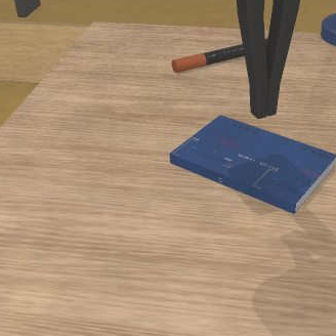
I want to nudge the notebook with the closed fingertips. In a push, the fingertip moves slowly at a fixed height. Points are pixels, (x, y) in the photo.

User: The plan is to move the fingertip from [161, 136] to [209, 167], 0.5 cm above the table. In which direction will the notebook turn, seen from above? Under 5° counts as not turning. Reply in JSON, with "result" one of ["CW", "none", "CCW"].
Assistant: {"result": "CCW"}
